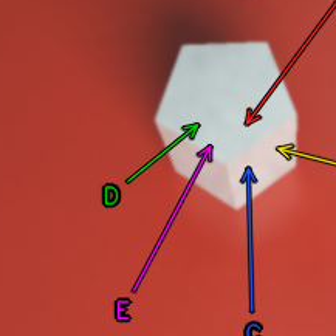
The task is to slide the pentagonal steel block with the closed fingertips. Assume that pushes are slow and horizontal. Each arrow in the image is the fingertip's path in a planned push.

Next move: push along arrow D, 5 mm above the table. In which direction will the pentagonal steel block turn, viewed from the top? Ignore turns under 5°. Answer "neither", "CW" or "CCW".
CW
